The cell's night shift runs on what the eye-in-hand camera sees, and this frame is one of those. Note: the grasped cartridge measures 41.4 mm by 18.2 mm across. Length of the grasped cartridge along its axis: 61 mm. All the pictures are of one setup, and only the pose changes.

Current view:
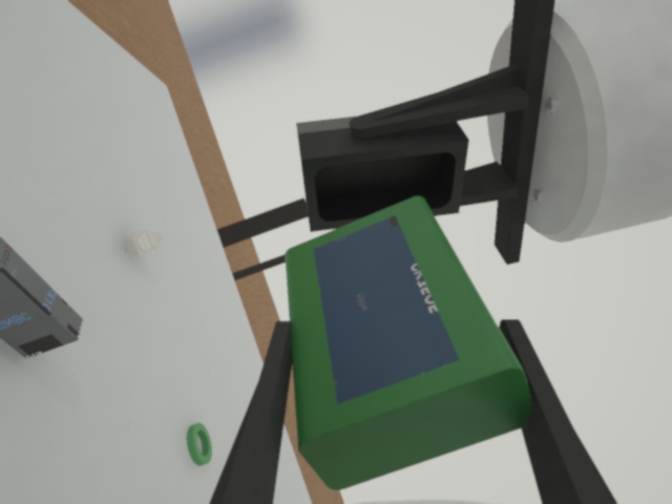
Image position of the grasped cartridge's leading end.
(362, 247)
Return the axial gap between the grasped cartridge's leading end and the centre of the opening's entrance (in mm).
26.0

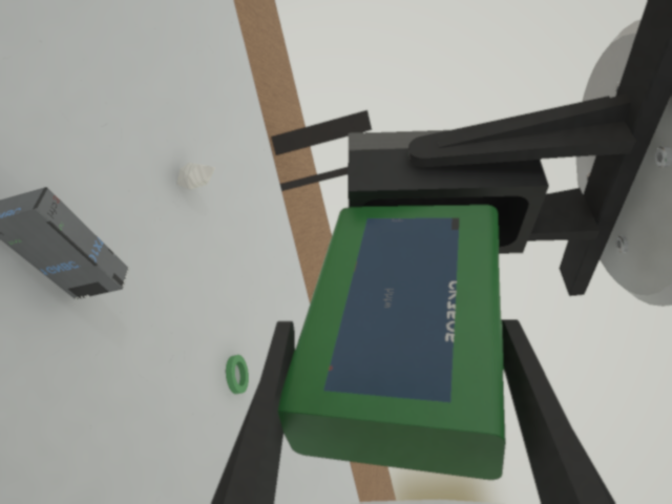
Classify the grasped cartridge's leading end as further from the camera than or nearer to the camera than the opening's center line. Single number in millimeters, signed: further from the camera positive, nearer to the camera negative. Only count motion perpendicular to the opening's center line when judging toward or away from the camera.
-3.3
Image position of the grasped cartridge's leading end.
(416, 232)
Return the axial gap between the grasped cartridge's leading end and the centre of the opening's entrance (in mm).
4.5

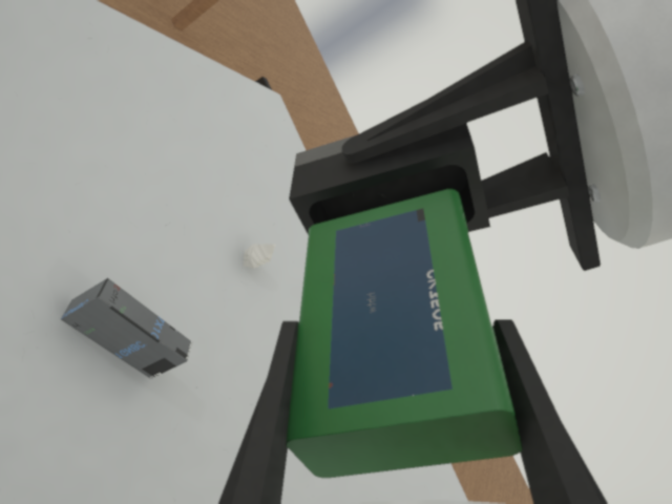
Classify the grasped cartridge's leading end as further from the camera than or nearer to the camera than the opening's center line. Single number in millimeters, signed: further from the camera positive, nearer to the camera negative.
0.6
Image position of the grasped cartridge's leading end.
(387, 232)
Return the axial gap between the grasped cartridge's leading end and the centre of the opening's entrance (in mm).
7.3

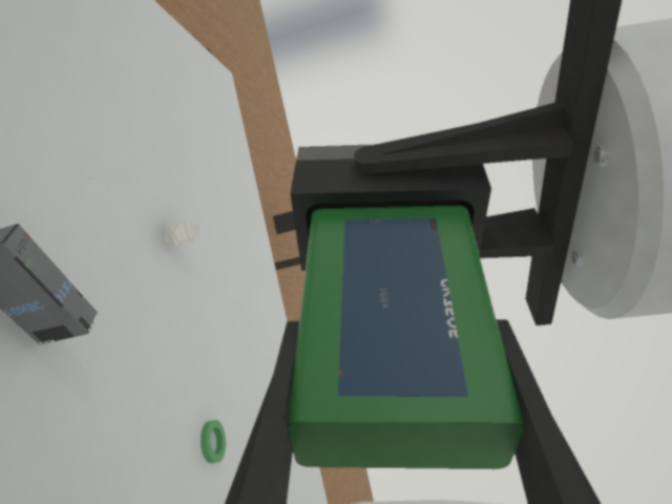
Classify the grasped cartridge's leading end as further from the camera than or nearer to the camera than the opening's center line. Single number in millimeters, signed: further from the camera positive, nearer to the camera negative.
0.0
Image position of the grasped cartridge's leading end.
(388, 233)
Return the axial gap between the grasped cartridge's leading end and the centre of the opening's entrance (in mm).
0.1

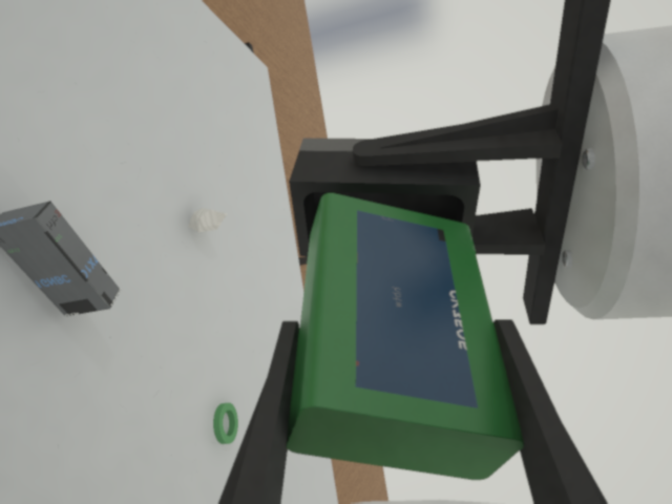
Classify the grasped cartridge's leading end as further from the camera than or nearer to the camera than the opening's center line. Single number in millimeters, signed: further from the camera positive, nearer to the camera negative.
-2.1
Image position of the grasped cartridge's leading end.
(388, 233)
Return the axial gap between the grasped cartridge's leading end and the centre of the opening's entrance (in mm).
6.5

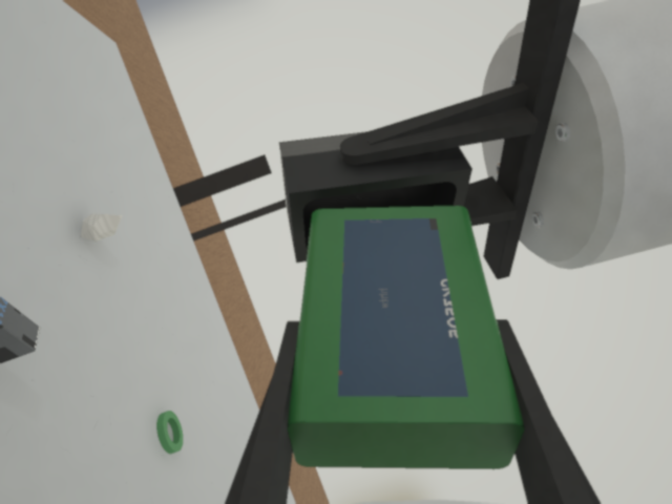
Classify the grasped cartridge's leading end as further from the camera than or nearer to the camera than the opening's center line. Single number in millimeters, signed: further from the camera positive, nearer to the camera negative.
-2.9
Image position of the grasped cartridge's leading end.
(388, 233)
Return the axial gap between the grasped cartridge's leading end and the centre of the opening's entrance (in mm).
9.3

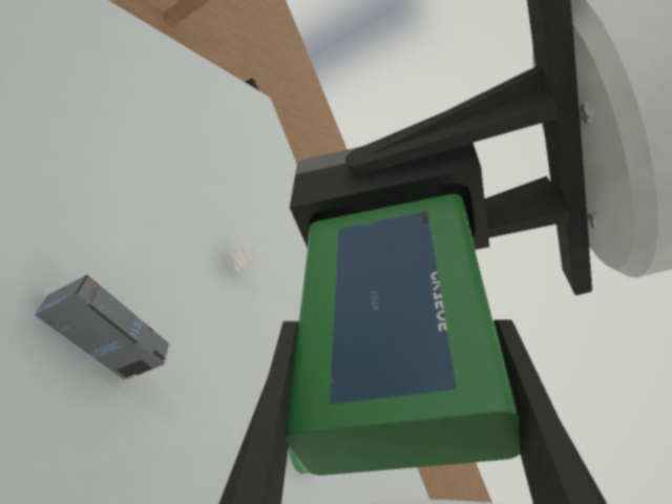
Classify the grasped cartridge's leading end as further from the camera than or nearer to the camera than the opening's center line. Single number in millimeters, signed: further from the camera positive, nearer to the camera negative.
-0.8
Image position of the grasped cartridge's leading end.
(388, 233)
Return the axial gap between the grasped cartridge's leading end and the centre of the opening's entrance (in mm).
3.2

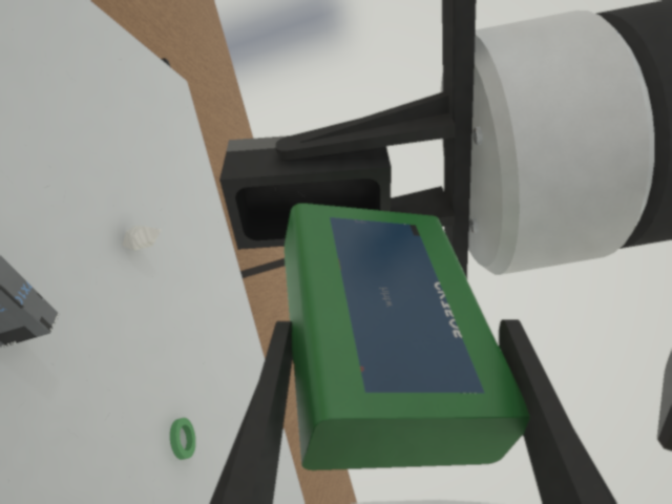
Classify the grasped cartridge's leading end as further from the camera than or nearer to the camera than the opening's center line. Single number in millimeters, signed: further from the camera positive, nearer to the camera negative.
-6.4
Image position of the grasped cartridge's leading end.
(361, 236)
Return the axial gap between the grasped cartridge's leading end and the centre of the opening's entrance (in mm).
21.2
